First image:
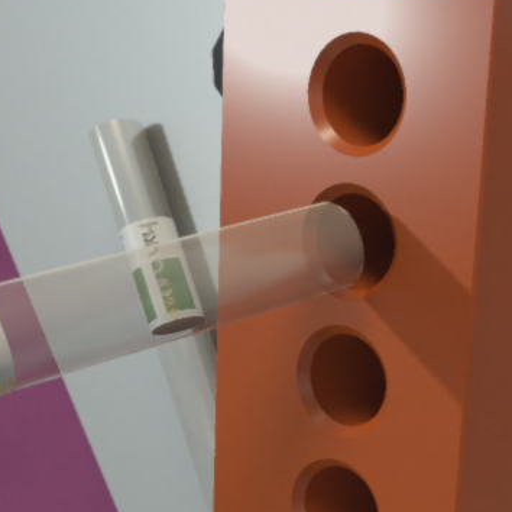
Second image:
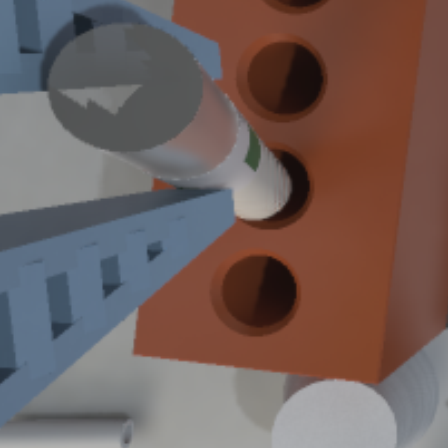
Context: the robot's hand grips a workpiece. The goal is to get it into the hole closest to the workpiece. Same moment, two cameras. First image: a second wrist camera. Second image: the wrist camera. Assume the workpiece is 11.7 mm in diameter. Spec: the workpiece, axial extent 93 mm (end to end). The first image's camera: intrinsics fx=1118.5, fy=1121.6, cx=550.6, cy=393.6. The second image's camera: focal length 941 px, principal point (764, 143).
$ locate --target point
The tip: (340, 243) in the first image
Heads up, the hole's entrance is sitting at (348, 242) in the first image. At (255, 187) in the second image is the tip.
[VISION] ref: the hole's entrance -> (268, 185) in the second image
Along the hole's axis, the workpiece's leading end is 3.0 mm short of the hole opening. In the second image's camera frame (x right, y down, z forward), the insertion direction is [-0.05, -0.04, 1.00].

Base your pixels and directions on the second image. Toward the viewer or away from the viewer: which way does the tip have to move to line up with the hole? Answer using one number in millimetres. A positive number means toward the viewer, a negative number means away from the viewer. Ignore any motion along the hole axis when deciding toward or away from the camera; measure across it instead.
1.0
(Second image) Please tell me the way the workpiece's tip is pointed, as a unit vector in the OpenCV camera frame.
[-0.37, 0.14, 0.92]
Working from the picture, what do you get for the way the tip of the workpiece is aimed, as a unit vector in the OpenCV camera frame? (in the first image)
[0.71, -0.32, 0.63]
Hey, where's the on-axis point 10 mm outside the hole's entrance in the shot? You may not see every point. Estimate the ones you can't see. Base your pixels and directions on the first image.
(301, 246)
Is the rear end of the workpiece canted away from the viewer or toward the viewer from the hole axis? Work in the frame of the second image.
Toward
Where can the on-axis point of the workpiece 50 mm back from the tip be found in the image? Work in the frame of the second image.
(208, 150)
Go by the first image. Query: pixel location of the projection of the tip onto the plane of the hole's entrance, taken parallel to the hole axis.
(354, 242)
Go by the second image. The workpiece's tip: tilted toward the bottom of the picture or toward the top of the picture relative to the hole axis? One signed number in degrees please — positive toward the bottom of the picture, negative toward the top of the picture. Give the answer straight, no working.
7
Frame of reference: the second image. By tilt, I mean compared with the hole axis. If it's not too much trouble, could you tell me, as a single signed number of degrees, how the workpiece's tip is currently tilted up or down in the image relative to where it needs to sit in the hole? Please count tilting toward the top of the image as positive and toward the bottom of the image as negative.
-7°
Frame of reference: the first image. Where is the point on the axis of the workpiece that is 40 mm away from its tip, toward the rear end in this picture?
(49, 325)
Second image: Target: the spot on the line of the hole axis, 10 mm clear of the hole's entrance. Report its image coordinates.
(240, 190)
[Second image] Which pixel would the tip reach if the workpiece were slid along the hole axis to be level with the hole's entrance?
(263, 186)
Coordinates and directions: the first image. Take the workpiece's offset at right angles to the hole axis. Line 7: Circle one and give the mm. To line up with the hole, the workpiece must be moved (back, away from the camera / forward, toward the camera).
Back, away from the camera, 1.0 mm
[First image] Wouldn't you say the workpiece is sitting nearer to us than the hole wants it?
Yes
